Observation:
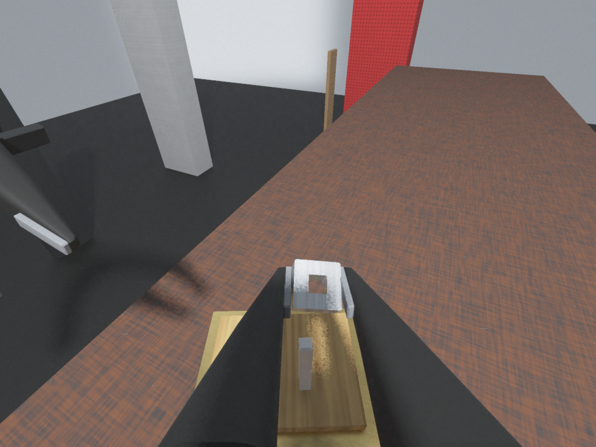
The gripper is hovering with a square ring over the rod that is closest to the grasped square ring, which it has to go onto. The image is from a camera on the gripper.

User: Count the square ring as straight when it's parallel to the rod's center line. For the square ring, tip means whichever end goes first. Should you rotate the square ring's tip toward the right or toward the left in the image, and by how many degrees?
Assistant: Toward the right, 11°

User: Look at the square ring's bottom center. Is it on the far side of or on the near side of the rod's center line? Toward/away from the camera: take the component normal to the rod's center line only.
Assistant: Far side

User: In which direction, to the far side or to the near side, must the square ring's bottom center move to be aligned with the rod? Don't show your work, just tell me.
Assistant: Near side

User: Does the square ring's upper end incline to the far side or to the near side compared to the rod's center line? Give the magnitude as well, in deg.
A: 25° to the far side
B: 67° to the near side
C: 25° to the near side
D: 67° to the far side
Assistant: C

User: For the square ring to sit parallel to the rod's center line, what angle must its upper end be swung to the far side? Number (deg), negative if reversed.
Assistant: +25

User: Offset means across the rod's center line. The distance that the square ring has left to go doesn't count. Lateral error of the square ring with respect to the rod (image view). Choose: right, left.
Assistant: Right
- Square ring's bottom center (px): (313, 288)
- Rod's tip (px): (305, 343)
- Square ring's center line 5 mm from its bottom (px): (315, 286)
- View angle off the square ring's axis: 17°
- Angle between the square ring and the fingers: 50°
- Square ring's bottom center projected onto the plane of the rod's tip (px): (310, 339)
